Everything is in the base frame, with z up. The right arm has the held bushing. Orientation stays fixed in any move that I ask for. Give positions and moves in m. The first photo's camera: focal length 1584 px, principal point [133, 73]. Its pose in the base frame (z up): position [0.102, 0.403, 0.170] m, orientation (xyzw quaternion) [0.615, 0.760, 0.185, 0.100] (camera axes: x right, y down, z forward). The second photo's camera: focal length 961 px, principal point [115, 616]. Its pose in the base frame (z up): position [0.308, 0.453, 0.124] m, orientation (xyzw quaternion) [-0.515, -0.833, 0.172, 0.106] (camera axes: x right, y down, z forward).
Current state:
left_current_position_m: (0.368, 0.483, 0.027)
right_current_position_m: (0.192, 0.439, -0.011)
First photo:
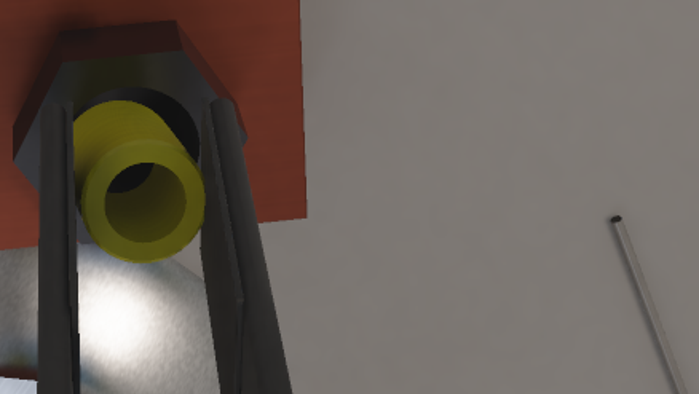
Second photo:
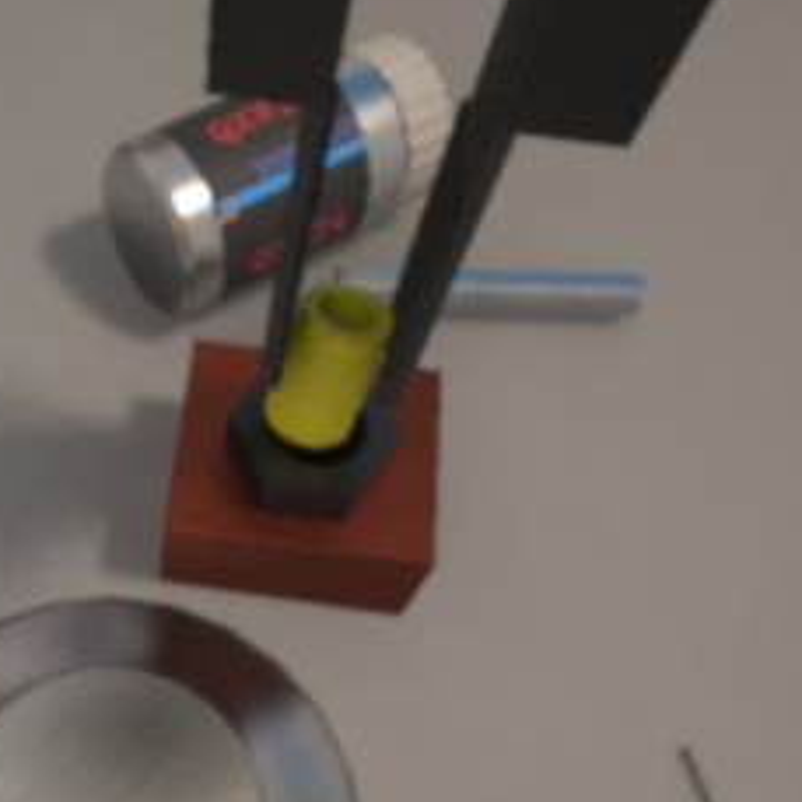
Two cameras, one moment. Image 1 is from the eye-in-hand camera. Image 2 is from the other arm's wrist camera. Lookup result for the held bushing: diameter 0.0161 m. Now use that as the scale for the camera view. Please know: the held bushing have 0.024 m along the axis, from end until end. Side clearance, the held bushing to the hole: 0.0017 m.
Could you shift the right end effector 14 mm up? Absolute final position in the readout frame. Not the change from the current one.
(0.192, 0.439, 0.003)
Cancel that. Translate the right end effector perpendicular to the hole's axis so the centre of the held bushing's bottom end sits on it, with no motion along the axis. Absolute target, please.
(0.192, 0.441, -0.011)
